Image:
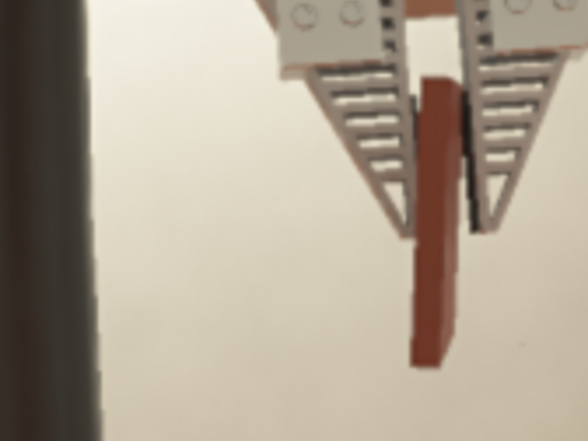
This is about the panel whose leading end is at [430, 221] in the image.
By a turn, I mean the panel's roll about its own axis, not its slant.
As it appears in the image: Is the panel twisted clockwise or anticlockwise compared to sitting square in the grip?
Clockwise
